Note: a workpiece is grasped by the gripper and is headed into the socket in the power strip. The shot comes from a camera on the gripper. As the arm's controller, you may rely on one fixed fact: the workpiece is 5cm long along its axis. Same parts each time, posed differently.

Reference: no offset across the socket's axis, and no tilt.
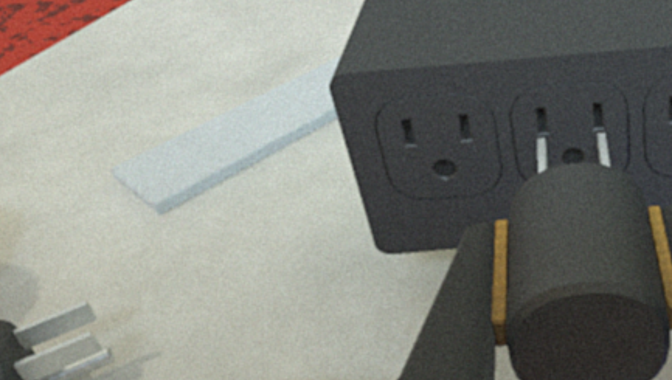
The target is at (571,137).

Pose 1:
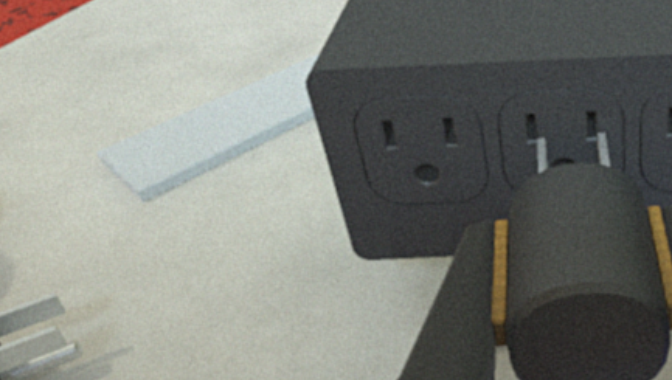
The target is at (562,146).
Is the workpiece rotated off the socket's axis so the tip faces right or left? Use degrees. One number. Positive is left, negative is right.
+2
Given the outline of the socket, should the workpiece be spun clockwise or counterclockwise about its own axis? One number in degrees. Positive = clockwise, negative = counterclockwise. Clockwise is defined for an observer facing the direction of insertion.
+1
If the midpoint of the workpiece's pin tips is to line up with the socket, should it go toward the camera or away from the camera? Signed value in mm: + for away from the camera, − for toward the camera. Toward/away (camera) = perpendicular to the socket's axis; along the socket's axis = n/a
-4.6
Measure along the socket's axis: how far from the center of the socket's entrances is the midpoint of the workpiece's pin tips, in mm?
0.9 mm

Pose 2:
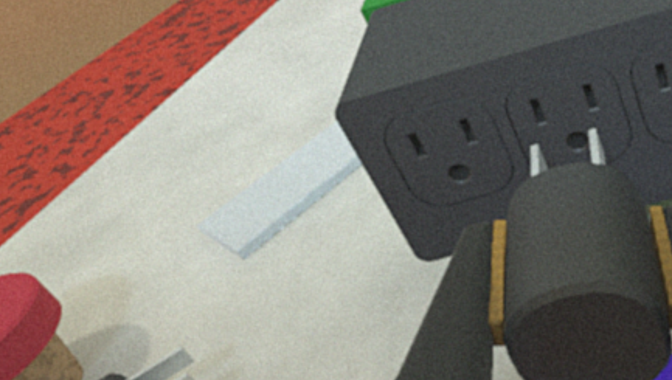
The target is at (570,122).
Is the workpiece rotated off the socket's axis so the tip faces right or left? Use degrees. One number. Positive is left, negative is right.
0
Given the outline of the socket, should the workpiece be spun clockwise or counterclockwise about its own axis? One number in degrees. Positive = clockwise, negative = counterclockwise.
0
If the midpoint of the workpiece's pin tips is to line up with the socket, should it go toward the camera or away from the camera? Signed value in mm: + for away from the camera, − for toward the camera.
0.0
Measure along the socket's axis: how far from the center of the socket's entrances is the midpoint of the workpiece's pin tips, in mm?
17.1 mm

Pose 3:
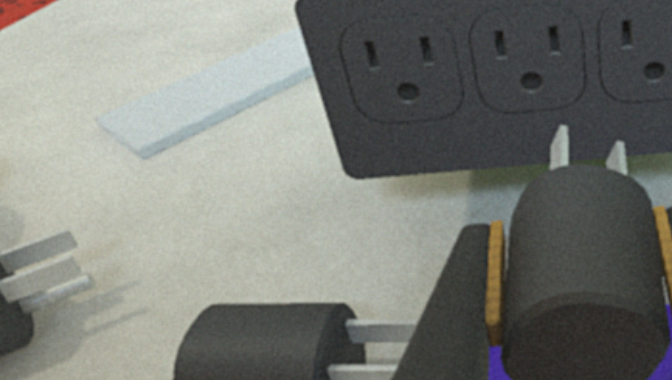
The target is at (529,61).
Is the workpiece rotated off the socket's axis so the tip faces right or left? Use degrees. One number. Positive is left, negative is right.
-2
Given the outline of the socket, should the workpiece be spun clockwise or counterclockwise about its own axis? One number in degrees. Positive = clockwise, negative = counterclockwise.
-24
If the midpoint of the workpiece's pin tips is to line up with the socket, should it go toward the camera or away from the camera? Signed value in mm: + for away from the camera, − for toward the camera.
-9.7
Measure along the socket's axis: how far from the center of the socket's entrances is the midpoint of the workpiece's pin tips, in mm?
27.7 mm

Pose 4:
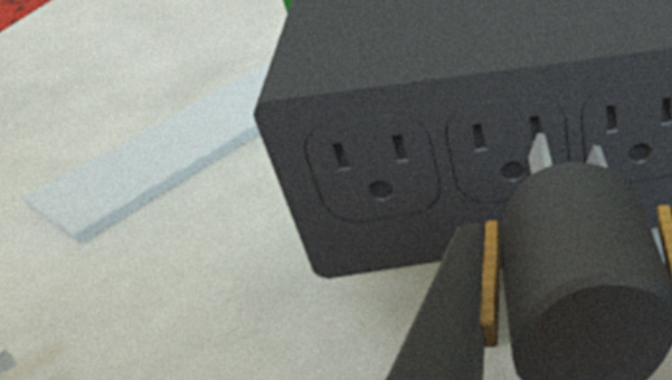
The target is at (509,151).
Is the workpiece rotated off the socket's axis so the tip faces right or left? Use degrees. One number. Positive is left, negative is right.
+1
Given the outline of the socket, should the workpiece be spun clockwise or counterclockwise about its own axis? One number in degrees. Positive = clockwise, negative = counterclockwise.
-24
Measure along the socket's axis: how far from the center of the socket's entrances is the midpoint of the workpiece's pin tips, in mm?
9.1 mm

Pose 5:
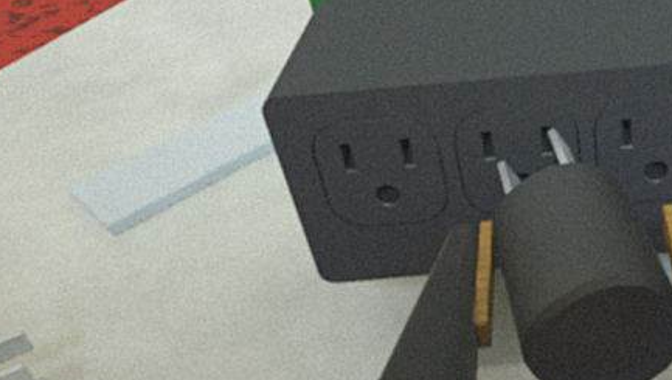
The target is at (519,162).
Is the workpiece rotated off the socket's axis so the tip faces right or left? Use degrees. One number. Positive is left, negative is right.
+11
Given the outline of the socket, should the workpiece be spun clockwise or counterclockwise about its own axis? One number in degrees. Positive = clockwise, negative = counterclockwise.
+26
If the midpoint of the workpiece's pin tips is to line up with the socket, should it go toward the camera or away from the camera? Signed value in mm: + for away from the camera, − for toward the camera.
-0.2
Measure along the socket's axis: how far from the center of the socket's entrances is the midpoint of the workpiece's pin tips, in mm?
2.6 mm

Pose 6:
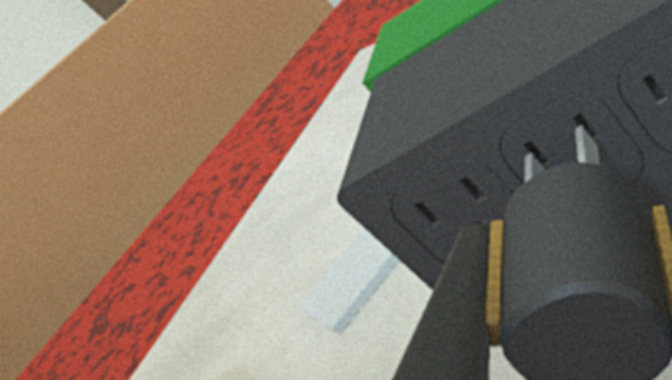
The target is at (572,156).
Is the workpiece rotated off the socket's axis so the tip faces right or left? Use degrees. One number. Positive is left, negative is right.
0
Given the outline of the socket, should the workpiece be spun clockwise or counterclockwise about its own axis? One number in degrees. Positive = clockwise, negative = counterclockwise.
0
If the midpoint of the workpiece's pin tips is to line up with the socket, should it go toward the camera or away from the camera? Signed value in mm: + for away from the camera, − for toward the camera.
0.0
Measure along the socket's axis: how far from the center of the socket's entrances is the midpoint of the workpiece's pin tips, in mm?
3.4 mm
